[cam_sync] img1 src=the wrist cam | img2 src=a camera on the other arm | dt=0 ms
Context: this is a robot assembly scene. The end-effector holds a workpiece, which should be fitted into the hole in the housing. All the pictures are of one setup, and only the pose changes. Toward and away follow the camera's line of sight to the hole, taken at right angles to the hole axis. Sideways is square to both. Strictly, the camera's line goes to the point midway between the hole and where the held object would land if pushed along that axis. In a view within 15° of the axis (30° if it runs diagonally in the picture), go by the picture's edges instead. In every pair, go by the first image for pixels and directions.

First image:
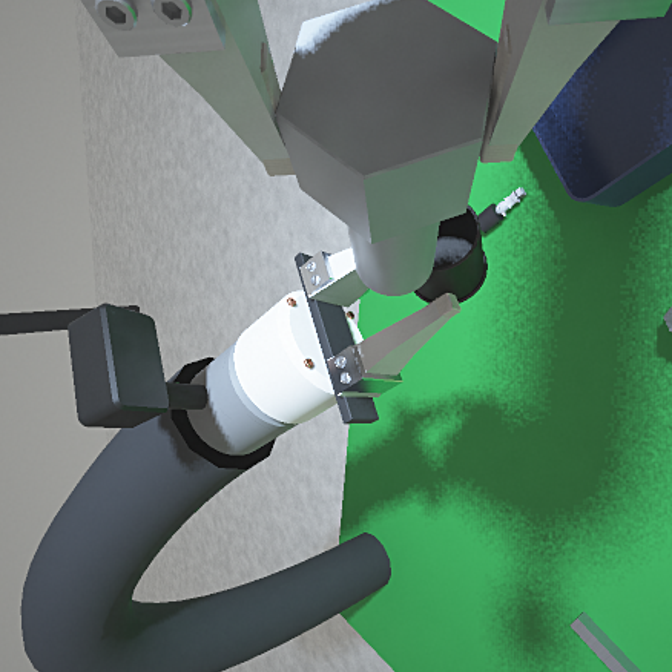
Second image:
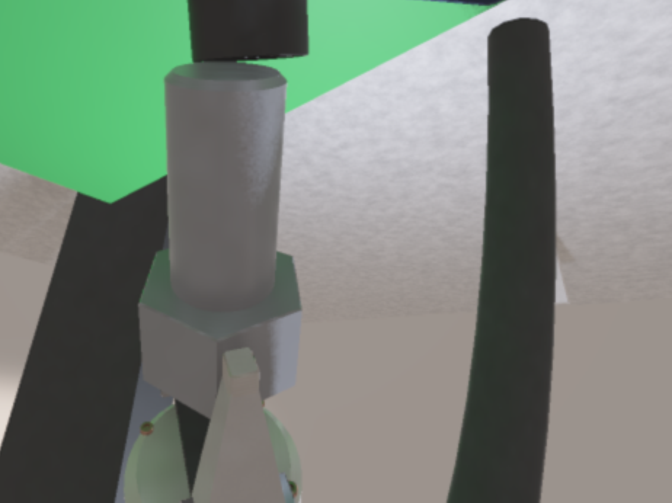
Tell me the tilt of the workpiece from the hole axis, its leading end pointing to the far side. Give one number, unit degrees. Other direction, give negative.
5

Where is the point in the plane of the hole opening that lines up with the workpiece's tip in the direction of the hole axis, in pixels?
(395, 265)

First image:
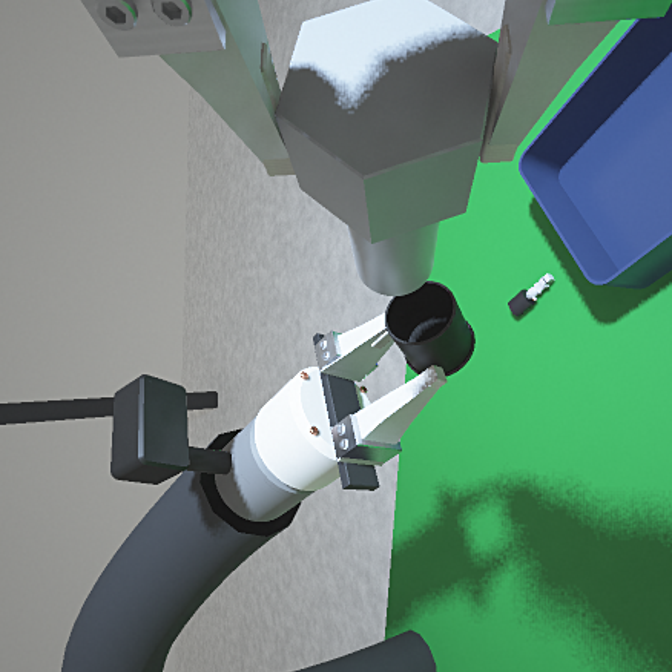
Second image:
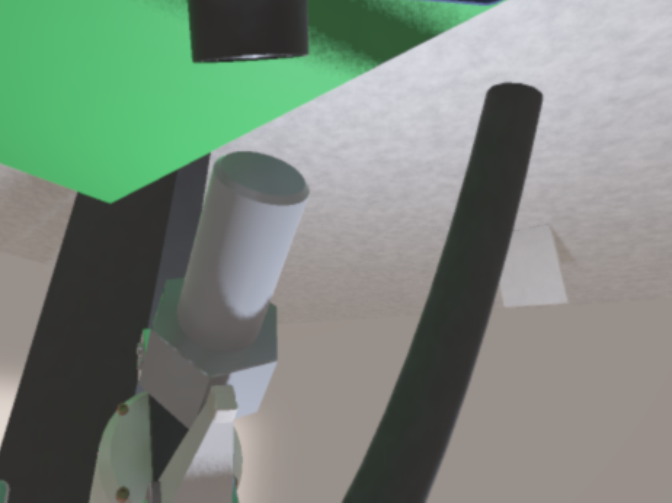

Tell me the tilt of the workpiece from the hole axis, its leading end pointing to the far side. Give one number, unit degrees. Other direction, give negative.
20

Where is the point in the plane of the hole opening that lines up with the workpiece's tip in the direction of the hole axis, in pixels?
(420, 306)

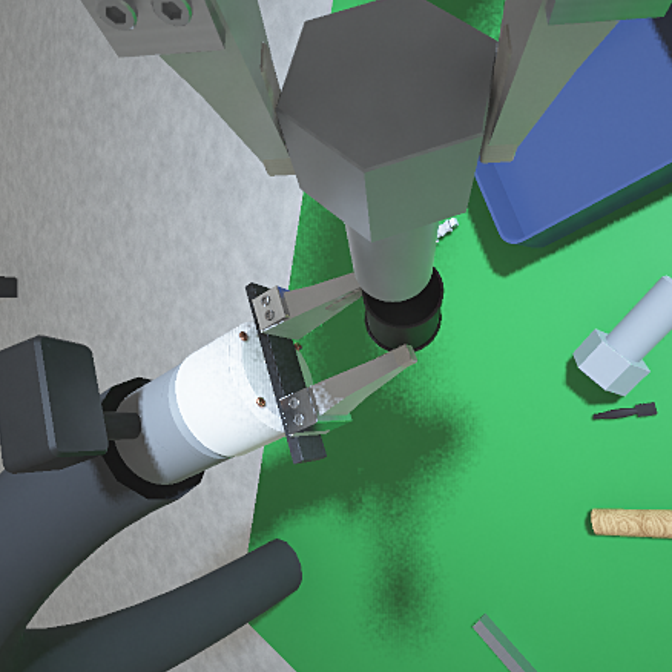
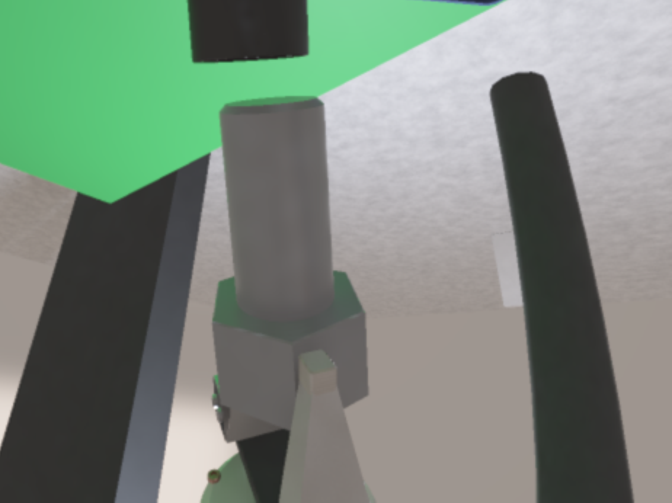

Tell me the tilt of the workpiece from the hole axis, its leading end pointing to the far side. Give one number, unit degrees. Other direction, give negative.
-2

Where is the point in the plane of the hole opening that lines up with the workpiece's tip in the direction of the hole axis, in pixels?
(393, 280)
